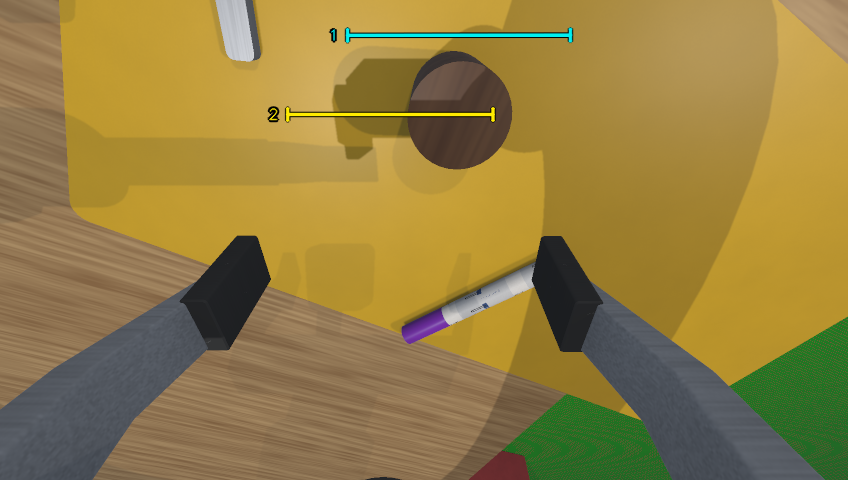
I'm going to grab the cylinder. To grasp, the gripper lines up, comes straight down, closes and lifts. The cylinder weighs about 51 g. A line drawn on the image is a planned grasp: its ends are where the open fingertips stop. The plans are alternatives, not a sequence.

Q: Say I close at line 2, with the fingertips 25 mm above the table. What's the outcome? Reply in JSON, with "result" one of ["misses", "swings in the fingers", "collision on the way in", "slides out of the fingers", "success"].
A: {"result": "collision on the way in"}

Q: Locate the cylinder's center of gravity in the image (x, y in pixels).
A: [455, 106]

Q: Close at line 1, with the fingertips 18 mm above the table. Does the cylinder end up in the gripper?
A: No.
